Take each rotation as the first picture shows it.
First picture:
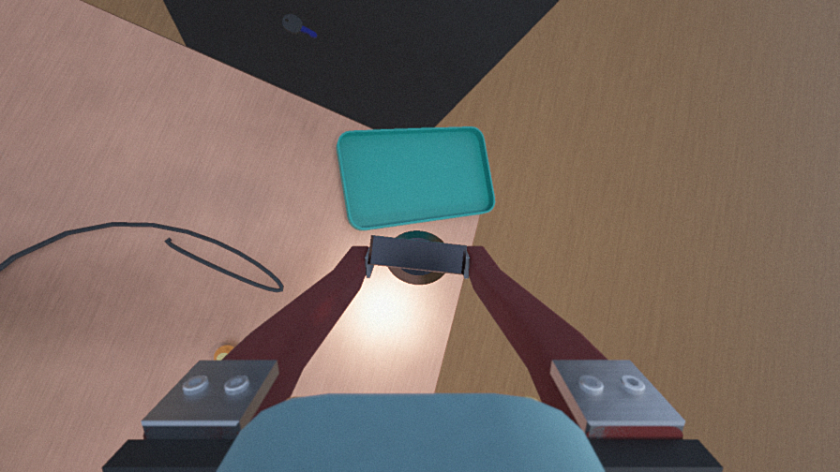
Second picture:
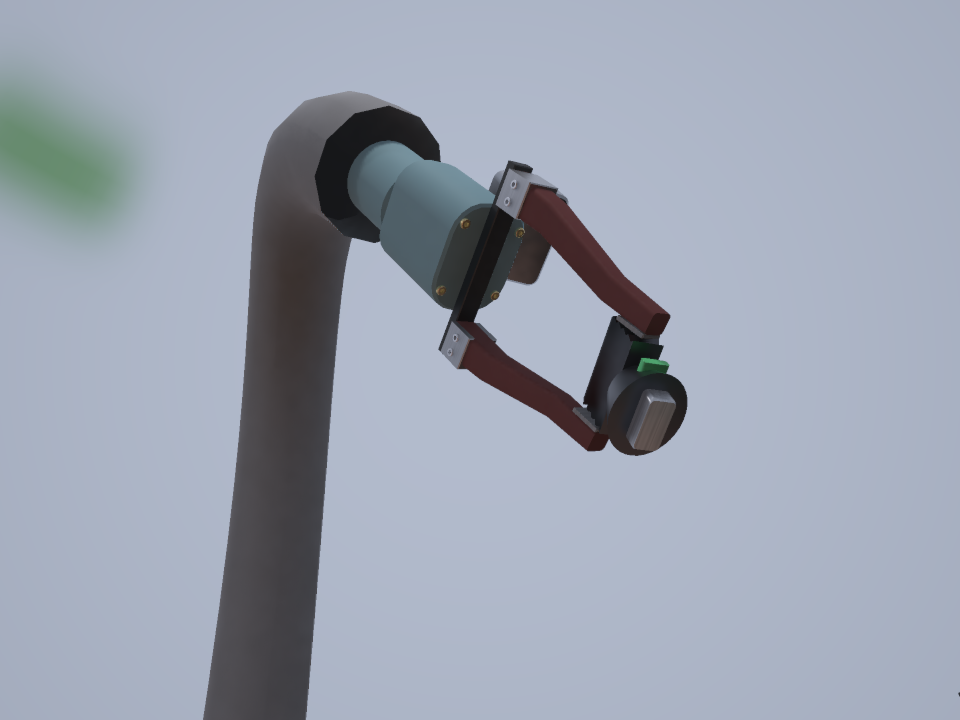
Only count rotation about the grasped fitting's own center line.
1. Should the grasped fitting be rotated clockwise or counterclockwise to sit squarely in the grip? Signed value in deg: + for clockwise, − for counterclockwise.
-6.3
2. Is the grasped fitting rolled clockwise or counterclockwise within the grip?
clockwise
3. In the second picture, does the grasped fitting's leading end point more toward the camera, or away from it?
toward
